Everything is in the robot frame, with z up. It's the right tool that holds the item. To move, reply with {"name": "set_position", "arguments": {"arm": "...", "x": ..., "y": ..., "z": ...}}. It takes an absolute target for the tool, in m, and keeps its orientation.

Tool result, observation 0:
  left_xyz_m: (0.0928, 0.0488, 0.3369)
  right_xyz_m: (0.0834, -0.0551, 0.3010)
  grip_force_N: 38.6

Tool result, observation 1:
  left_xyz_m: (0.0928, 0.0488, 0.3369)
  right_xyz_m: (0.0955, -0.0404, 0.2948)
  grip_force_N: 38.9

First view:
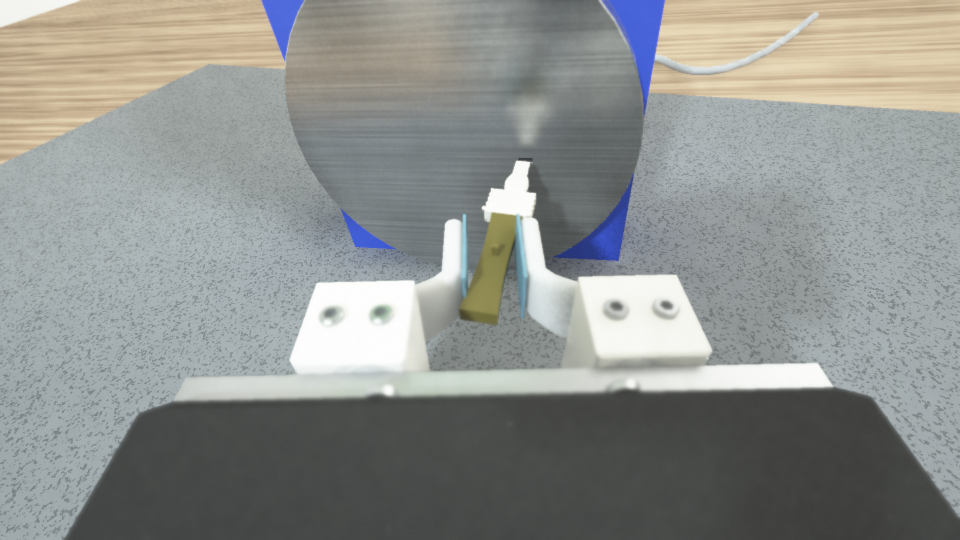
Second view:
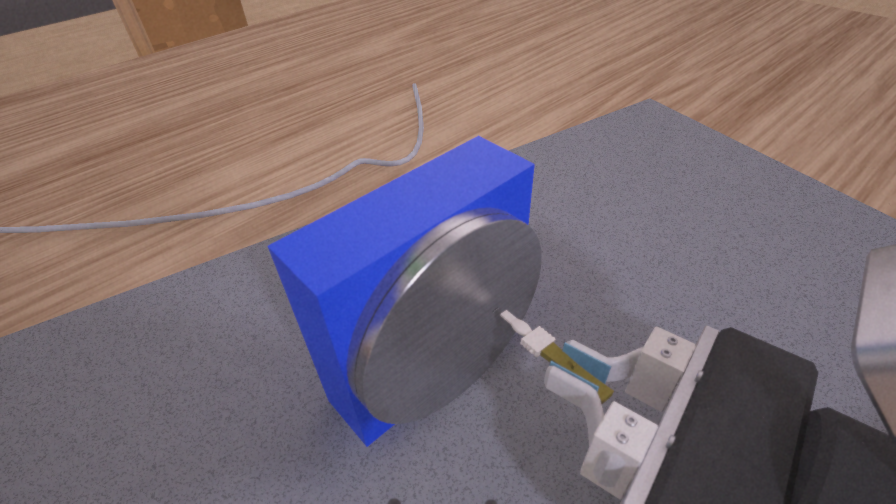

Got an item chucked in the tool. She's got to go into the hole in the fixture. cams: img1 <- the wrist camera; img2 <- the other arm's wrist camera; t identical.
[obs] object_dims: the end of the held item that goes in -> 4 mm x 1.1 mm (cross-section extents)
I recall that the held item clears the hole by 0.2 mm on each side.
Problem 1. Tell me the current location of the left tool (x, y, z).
(0.0928, 0.0488, 0.3369)

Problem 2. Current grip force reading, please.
38.9 N
